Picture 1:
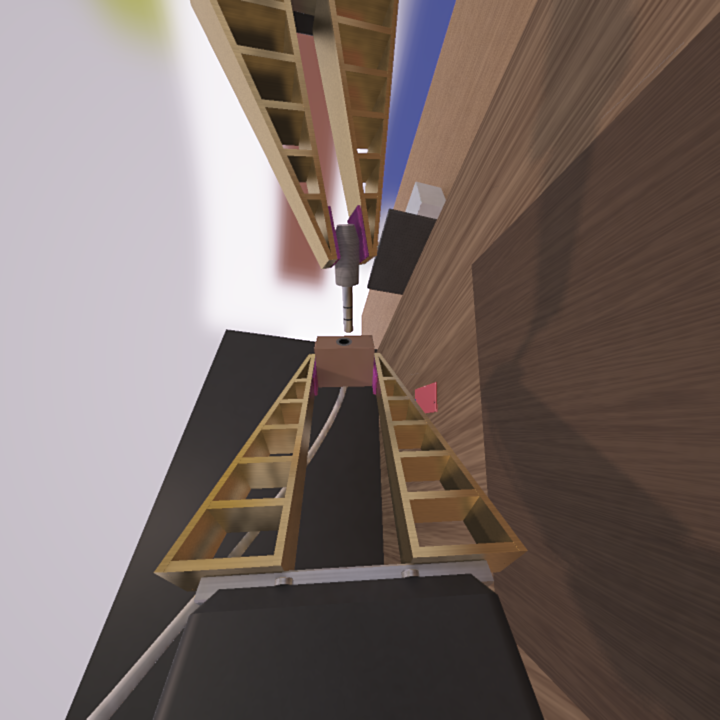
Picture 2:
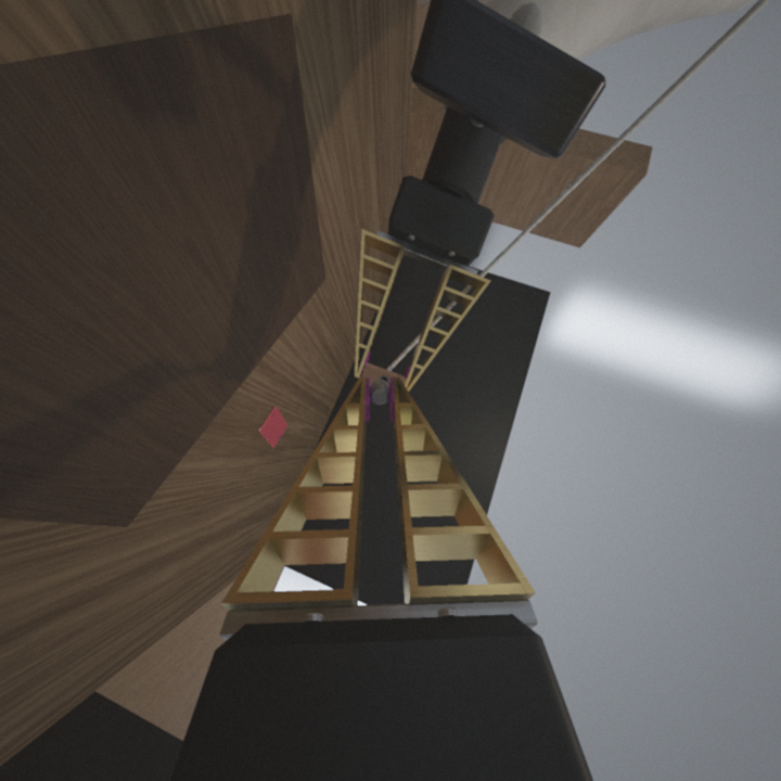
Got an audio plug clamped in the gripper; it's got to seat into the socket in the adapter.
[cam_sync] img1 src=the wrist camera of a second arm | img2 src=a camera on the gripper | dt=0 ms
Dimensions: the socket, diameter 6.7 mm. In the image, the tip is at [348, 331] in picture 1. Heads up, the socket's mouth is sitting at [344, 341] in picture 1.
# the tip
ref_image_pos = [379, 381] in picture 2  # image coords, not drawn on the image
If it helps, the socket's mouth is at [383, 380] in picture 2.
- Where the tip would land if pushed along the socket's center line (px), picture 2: [379, 380]
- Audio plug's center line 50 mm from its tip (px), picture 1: [346, 243]
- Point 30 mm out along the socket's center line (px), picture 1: [343, 295]
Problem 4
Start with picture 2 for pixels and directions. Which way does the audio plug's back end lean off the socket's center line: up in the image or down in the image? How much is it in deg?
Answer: Down, 2°
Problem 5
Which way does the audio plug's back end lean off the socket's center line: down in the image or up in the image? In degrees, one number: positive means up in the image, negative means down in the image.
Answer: -2
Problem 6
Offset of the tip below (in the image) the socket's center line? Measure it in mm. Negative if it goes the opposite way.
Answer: -0.1
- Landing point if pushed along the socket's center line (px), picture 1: [348, 340]
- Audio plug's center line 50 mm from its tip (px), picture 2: [379, 393]
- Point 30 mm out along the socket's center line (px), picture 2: [383, 385]
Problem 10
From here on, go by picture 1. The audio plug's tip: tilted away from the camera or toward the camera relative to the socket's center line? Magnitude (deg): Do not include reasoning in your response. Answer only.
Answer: Toward, 2°
